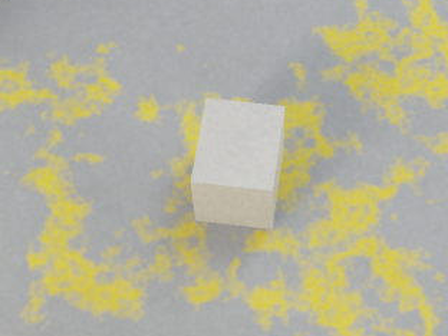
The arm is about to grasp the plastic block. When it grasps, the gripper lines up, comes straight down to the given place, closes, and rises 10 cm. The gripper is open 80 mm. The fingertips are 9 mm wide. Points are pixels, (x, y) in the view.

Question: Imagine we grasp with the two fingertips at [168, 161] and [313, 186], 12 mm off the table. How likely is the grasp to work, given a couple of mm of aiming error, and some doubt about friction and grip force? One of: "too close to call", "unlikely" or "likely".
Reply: likely
